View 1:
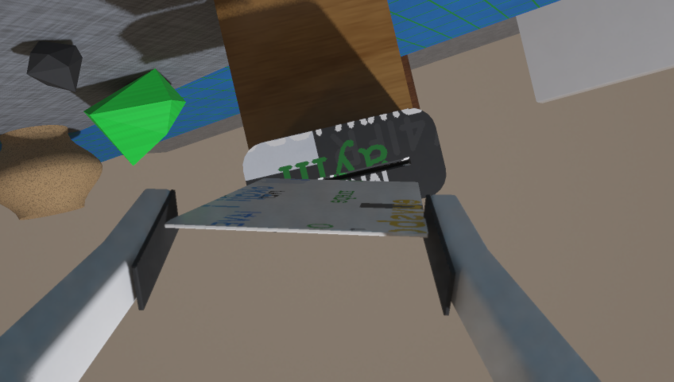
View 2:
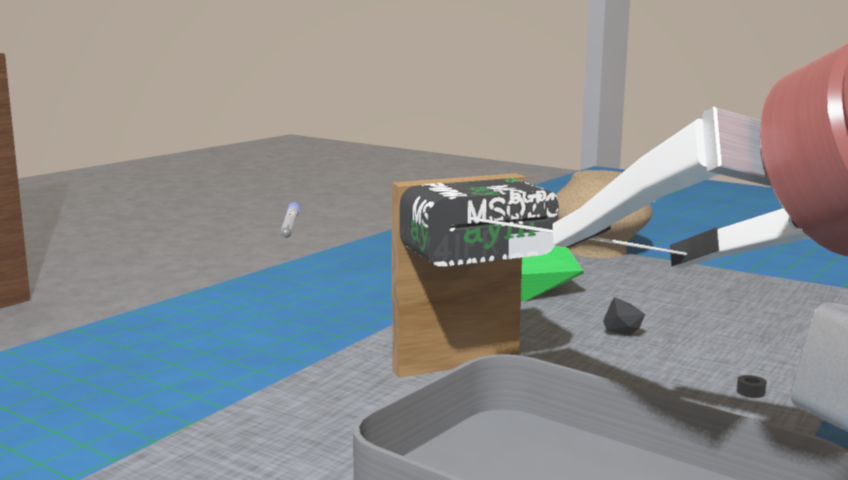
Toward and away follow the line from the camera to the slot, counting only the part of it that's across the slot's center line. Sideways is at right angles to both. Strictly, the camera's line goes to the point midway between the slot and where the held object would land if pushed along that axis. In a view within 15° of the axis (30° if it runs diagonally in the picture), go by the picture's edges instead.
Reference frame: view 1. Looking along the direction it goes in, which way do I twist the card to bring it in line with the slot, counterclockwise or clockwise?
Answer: Twist it 14° counterclockwise.
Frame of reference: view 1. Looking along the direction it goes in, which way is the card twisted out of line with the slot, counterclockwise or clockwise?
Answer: It's twisted 14° clockwise out of line.
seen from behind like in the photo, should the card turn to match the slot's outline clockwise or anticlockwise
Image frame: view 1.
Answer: anticlockwise
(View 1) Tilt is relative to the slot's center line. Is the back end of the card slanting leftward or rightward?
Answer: It slants leftward.
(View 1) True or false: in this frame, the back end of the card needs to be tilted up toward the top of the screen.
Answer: True
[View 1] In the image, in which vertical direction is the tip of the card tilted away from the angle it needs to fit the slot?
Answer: Up
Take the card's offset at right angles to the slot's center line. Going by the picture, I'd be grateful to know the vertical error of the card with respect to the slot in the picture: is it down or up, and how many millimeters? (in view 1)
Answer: Down, 1.6 mm
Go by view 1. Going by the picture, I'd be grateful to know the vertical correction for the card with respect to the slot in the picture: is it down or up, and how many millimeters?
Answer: Up, 1.6 mm
